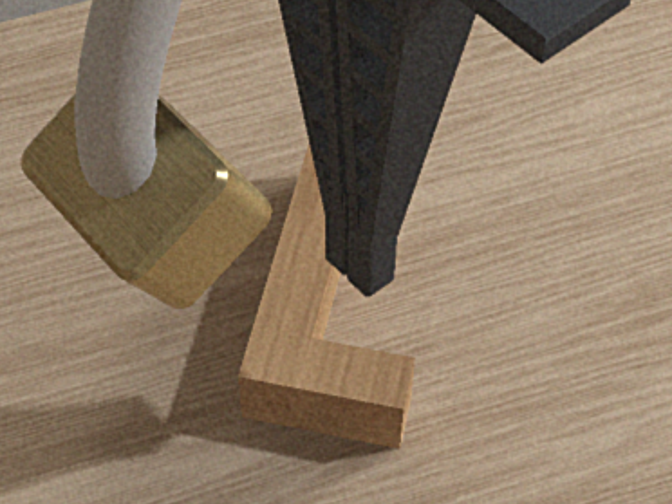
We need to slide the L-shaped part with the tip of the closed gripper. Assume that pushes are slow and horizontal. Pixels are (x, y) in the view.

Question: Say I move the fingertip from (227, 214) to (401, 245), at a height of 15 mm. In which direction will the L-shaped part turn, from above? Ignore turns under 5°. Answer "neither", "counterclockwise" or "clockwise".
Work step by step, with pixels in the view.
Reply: In the view, it goes mostly right.
The center of mass is at (317, 300). Projected to the push's height, it's at (317, 294).
The push's line passes above the center of mass.
Pushing right, above the center of mass, turns it clockwise.
Answer: clockwise
